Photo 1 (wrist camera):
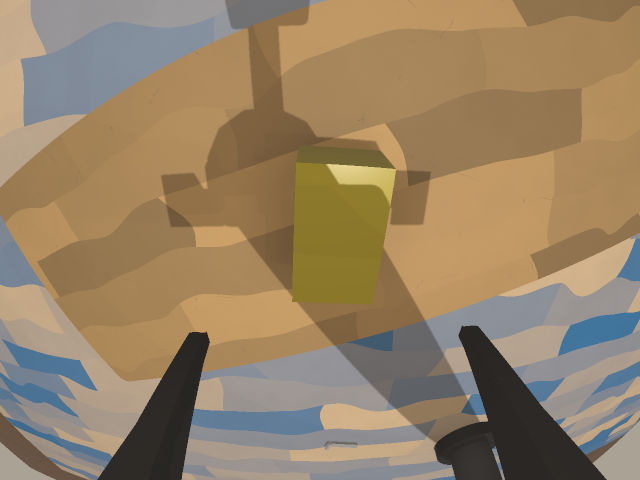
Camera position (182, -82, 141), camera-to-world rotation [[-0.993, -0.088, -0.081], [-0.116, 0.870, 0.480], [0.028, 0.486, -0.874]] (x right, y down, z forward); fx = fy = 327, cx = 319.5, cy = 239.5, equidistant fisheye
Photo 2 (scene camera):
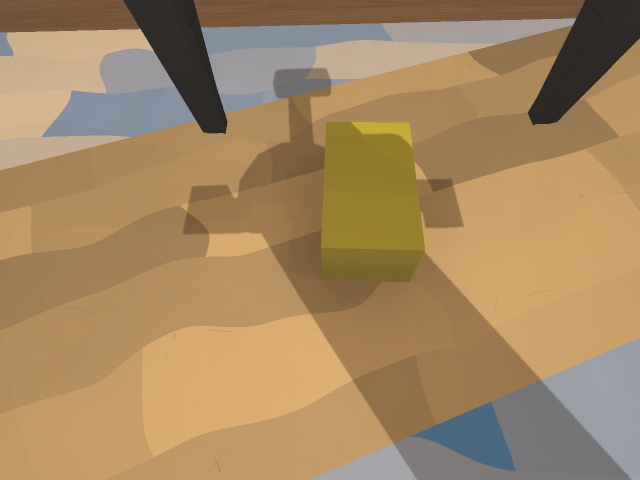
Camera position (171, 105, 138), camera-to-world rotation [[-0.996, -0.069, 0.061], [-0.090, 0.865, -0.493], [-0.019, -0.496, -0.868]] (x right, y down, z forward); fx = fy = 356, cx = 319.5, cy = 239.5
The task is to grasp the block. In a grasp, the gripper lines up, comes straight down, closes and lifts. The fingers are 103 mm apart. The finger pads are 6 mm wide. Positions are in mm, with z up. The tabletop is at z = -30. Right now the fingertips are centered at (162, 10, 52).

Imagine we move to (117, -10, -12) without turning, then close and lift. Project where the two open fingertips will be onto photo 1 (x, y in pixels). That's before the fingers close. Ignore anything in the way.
(321, 229) and (495, 229)

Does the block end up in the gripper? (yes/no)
no
